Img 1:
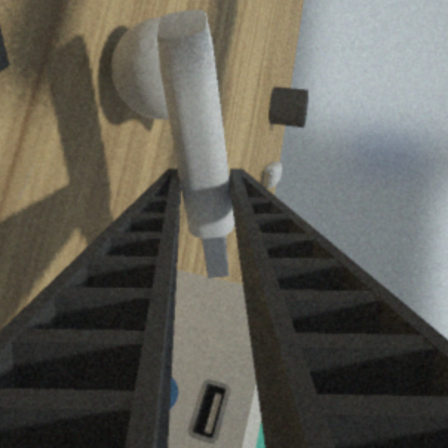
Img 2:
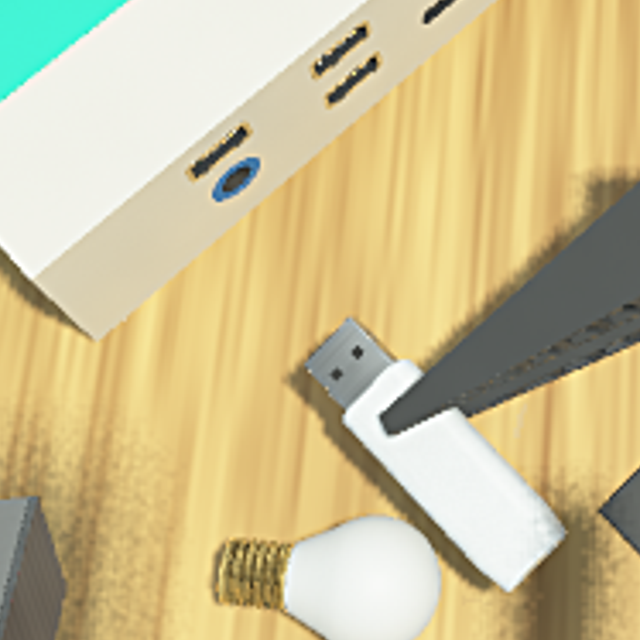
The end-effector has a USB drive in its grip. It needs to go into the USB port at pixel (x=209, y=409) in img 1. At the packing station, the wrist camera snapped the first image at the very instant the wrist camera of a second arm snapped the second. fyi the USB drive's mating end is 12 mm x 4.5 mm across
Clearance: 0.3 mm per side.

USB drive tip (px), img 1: (217, 257)
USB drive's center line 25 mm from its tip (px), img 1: (203, 162)
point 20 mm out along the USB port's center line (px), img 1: (207, 357)
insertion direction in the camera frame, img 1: [0.06, 0.88, 0.47]
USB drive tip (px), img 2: (330, 340)
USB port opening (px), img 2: (219, 151)
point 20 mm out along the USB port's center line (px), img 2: (287, 223)
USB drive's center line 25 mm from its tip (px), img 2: (425, 441)
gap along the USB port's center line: 42.5 mm
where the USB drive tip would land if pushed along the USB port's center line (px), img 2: (182, 181)
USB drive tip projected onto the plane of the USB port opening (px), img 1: (220, 377)

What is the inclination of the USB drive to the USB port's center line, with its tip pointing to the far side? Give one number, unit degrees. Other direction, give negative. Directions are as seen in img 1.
-1

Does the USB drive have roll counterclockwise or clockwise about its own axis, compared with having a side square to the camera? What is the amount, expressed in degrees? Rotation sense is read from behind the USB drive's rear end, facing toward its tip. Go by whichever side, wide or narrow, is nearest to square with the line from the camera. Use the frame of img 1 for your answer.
clockwise, 4°

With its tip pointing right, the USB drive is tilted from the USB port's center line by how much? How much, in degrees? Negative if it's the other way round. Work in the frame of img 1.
+5

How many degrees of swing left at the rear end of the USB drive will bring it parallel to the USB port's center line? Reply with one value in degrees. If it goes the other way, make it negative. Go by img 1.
-5

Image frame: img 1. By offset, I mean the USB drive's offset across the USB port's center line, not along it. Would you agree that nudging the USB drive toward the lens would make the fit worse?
No

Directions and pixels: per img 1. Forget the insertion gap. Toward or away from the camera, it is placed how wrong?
Too far away from the camera

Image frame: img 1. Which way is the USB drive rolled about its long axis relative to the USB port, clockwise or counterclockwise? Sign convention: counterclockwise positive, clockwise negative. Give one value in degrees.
+18

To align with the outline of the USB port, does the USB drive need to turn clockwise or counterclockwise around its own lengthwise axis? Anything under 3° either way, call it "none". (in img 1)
clockwise
